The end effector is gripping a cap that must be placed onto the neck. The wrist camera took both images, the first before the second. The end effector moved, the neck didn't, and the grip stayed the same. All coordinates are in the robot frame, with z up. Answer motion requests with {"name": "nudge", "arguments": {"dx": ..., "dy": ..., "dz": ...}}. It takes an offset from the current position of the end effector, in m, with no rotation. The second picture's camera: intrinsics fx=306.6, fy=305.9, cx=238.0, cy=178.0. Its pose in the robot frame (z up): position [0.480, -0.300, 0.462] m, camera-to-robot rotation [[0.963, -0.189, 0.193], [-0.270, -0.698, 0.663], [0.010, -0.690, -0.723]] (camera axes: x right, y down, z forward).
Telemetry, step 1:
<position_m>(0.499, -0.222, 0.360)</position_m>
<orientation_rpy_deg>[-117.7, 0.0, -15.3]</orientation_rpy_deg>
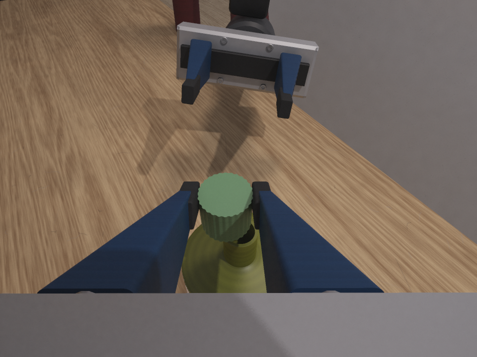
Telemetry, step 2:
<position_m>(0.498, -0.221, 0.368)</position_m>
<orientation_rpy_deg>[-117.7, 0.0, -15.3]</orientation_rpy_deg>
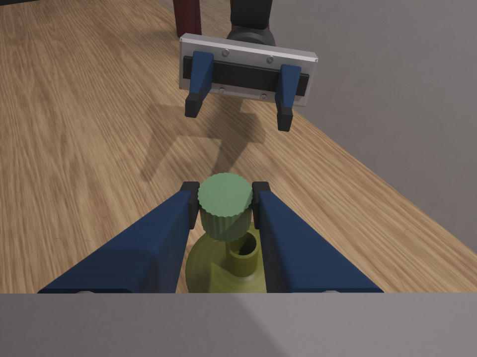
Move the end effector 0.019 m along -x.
{"name": "nudge", "arguments": {"dx": -0.019, "dy": 0.000, "dz": 0.000}}
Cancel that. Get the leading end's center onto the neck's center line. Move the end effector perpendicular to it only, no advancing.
{"name": "nudge", "arguments": {"dx": 0.007, "dy": 0.000, "dz": 0.000}}
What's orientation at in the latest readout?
[-117.7, 0.0, -15.3]
